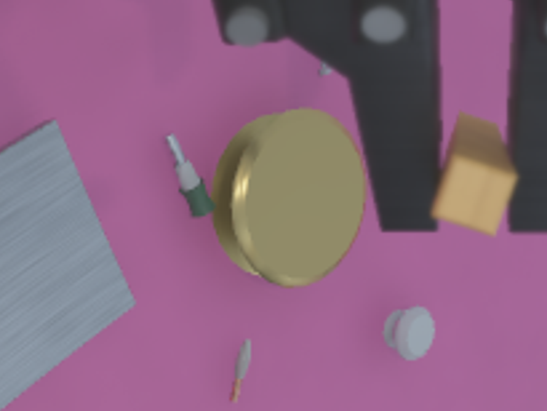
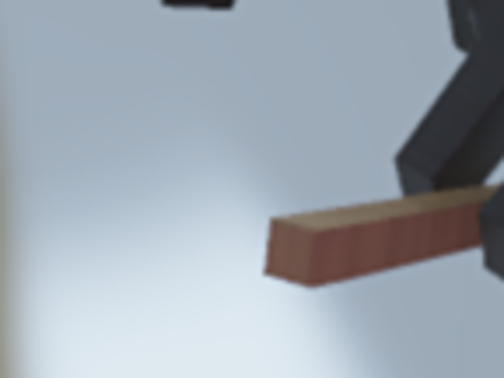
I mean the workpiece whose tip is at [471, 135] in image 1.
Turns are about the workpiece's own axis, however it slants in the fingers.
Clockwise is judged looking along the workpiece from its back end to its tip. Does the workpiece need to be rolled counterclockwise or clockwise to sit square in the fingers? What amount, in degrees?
counterclockwise, 19 degrees
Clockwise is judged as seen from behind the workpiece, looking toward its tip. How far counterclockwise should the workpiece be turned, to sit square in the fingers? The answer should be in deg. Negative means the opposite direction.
19
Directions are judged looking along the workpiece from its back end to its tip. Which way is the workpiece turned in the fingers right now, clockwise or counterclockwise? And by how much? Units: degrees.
clockwise, 19 degrees
